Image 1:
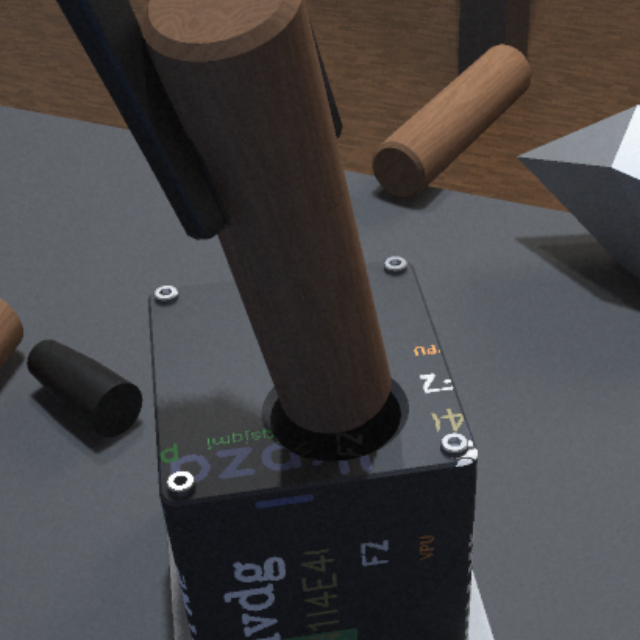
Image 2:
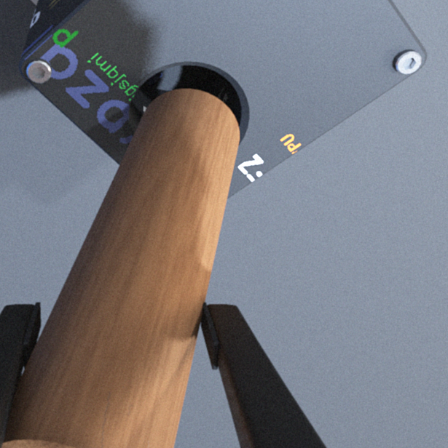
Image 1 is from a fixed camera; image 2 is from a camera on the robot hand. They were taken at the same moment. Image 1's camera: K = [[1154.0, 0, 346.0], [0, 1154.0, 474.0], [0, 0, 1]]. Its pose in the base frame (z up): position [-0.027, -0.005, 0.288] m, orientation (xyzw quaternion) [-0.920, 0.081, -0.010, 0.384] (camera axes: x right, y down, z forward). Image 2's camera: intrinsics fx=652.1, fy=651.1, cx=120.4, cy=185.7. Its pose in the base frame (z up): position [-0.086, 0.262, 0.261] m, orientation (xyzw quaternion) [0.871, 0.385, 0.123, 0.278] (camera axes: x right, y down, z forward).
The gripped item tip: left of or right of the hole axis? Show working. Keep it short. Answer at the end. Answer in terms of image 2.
Tip at [190, 130], hole at [185, 120]
Gap along the axis ≈ 5.5 mm
Pushed straight in, it lands at [188, 120]
Its miss has a component of 3.5 px right
Scale that way ≈ 3.44 px/mm
Offset = 3.5 / 3.44 = 1.0 mm
=> right

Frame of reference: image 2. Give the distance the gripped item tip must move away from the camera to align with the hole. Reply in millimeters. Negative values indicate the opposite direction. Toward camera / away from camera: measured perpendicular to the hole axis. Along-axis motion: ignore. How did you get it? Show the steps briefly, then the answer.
Image 2: tip at [190, 130], hole at [185, 120]
Image 1: tip at [336, 390], hole at [335, 409]
Let g be the gap along the axis, d the offset away from image 2's camera, and s the offset to the right in image 2
s ≈ 1.0 mm
In image 2 it looks 2.9 mm out along the axis: 0.5 g + 0.87 d = 2.9
In image 1 it looks 4.6 mm out along the axis: 0.75 g - 0.28 d + 0.6 s = 4.6
Solving: g = 5.4 mm, d = 0.2 mm
=> -0.2

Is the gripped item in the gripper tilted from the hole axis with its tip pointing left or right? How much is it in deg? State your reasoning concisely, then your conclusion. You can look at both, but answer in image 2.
Tip at [190, 130]
50 mm back along its center line: [153, 241]
If it were straight, that would be at [210, 243]
The difference has a component of 55.9 px left
At about 4.47 px/mm, that's 55.9 / 4.47 = 12.5 mm
Its rear end leans asin(12.5 / 50) = 14° that way, so its tip points right
=> 14° right
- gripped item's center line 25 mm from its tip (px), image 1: [317, 327]
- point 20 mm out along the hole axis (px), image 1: [330, 347]
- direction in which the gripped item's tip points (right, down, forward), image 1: [0.17, 0.53, 0.83]
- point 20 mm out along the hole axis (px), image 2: [191, 157]
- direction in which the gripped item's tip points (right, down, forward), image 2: [0.25, -0.57, 0.78]
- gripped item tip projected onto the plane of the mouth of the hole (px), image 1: [337, 407]

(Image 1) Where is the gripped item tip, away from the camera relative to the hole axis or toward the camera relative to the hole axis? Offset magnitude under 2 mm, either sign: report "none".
none

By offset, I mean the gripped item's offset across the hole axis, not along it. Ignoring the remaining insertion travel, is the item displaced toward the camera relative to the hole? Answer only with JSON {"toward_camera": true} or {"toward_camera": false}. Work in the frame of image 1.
{"toward_camera": false}
